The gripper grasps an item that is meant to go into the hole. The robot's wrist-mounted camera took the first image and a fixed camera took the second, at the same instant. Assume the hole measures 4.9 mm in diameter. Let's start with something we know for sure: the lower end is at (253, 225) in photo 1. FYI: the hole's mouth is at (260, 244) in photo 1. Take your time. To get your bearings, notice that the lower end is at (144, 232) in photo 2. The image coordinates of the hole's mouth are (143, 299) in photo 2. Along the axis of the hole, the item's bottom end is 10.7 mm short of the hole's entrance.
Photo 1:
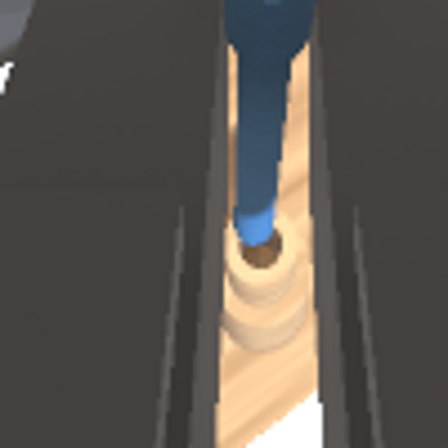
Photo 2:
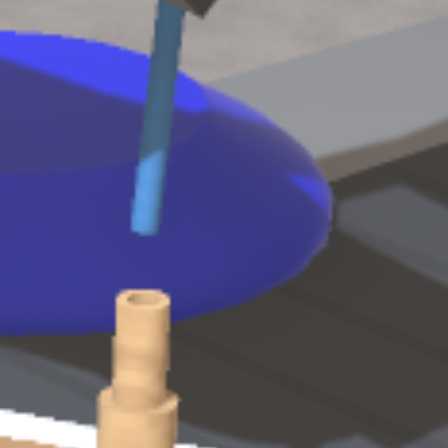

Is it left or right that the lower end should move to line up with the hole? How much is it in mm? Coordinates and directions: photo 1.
right, 0.7 mm
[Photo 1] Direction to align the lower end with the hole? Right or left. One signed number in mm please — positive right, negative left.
+0.7
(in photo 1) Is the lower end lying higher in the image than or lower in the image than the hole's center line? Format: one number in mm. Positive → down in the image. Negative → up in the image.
0.0
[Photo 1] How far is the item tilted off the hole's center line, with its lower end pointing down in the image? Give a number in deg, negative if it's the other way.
+4
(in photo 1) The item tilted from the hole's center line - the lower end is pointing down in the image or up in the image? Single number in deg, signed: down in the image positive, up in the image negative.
+4
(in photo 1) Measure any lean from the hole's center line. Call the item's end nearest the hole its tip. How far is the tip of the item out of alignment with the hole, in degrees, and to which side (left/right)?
2 degrees, left
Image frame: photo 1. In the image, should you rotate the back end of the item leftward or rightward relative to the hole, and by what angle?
Leftward, 2°
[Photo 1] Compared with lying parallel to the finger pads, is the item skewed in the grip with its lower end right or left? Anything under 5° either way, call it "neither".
neither
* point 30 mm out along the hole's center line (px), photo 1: (258, 184)
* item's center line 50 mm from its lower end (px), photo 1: (265, 50)
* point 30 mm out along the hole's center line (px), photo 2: (152, 112)
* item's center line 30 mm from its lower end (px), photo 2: (167, 42)
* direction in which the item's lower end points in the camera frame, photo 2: [-0.10, 0.90, 0.41]
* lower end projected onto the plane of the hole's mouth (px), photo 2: (141, 297)
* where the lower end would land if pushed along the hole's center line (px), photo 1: (254, 244)
